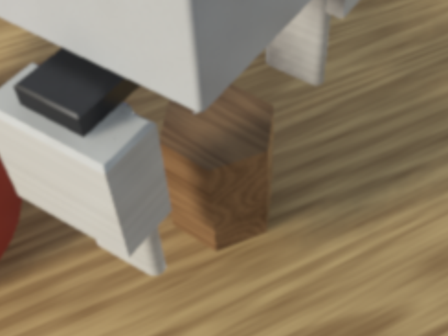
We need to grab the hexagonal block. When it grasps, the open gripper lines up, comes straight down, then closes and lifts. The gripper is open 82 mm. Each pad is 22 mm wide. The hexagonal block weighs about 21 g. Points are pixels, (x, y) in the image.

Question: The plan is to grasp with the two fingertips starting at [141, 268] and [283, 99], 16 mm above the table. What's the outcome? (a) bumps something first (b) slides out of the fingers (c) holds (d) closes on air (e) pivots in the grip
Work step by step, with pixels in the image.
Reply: Way in: clear.
The fingers overlap it by 25 mm from their tips.
Width at the pads: 32 mm
Once gripped, the pads press on it head-on.
Weight: about 21 g
Center of mass: [220, 168], 1 mm horizontally from the middle of where it's gripped
The pads can hold that.
Answer: c
